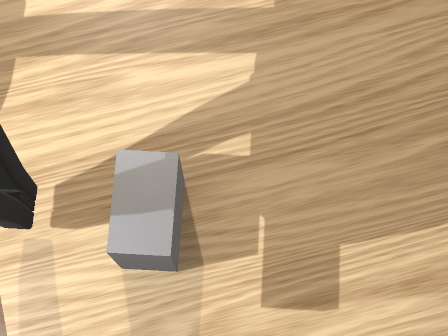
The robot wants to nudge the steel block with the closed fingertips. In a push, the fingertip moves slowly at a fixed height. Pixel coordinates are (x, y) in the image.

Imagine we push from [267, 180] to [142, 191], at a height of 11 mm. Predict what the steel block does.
It slides, and turns counterclockwise by about 25° (seen from above).
